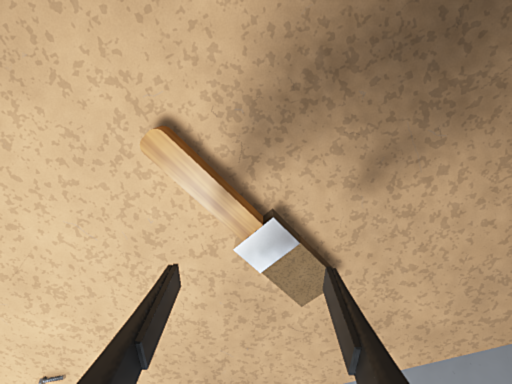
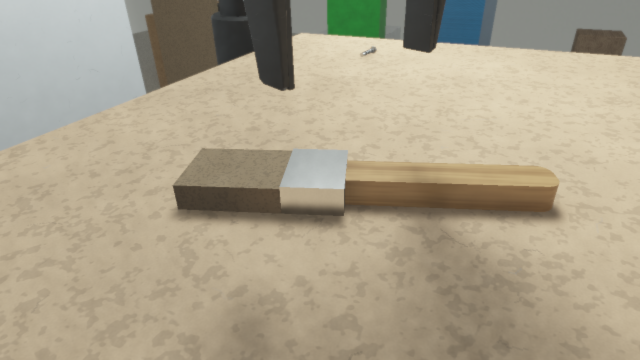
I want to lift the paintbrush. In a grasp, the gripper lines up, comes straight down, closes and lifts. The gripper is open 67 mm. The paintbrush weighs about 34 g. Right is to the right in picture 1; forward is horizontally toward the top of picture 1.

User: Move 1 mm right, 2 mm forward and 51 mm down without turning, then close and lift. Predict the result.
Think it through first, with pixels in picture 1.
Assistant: Open fingertips: (204, 218) and (307, 220)
Their height above the table: 7 mm
Way in: clear.
The fingers overlap it by 6 mm from their tips.
Width at the pads: 47 mm
Once gripped, the pads press on it about 10° from head-on.
Weight: about 34 g
Center of mass: (255, 231), 9 mm horizontally from the middle of where it's gripped
The pads can hold that.
Answer: It's held firmly, and lifts cleanly.

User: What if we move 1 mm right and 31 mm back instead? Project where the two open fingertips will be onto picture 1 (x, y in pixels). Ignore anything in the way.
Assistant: (189, 322) and (319, 325)

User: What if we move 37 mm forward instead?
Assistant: (169, 202) and (333, 205)

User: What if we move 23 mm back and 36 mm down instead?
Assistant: (201, 264) and (306, 267)

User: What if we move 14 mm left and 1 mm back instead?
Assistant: (151, 275) and (293, 278)

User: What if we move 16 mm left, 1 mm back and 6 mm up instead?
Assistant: (141, 283) and (290, 287)

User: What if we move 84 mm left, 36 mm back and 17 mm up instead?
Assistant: (0, 358) and (142, 362)

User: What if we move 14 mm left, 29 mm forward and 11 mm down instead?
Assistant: (149, 208) and (294, 211)

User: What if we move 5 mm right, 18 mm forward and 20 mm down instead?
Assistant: (197, 220) and (328, 222)
